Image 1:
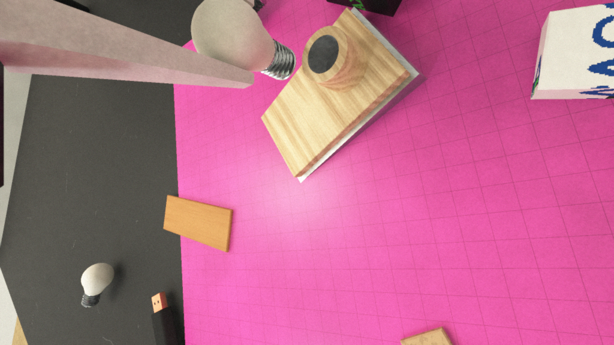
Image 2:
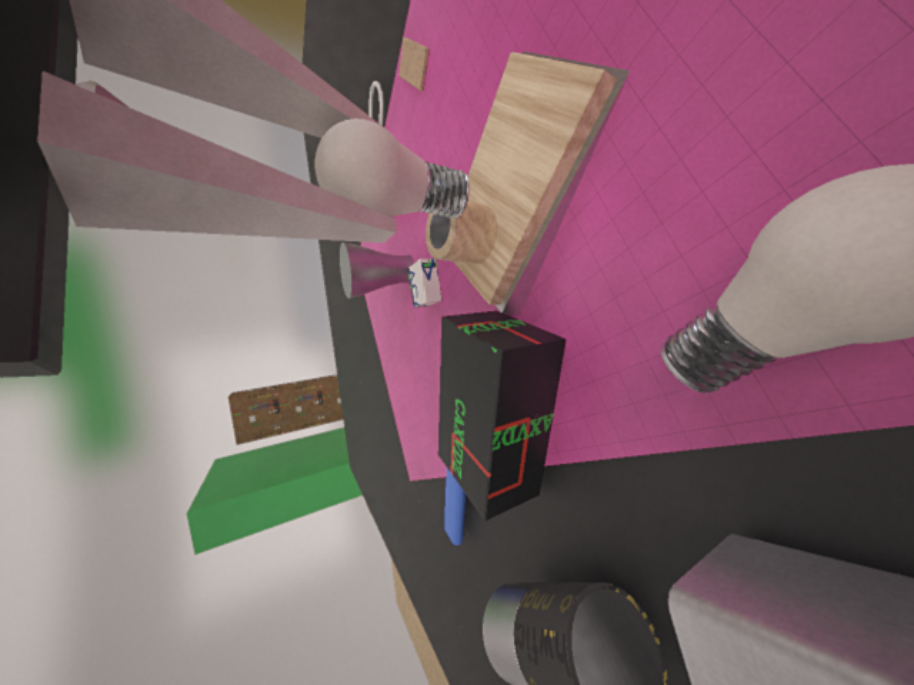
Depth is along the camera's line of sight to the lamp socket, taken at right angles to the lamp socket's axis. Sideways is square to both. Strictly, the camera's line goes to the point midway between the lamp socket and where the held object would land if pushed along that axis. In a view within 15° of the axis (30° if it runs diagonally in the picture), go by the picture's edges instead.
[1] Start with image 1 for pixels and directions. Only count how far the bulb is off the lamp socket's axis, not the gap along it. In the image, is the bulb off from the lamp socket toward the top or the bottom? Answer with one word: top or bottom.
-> bottom
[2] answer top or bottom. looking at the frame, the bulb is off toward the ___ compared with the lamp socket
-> bottom
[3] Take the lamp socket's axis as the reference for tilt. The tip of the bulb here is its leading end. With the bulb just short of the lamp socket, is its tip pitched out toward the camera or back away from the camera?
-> Back away from the camera
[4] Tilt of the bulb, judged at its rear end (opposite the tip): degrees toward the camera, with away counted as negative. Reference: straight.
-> 2°
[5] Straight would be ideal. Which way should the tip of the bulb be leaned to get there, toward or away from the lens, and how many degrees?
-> Toward the lens, 2°
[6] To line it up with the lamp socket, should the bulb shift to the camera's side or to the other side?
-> the camera's side
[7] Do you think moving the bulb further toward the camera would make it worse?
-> No
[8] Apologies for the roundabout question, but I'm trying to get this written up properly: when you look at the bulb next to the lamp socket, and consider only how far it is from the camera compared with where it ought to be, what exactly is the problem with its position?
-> It's too far from the camera
